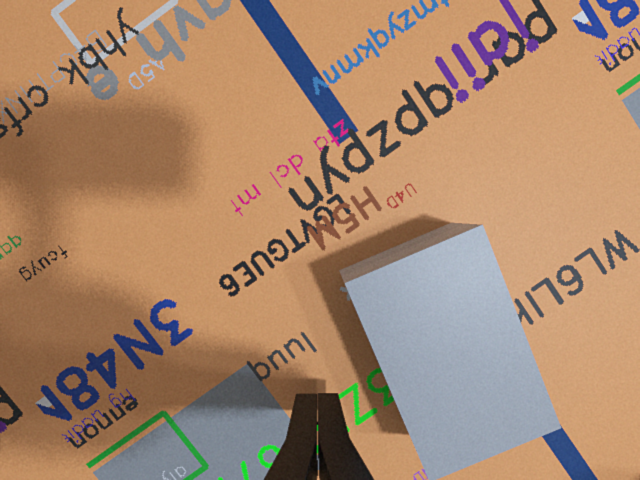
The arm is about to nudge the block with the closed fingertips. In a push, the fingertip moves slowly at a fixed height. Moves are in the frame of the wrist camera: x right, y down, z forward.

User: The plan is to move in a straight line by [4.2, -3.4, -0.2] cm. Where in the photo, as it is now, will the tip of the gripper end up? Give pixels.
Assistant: [414, 334]

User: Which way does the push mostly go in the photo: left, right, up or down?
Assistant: right

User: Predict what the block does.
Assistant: It slides, and turns clockwise by about 20° (seen from above).
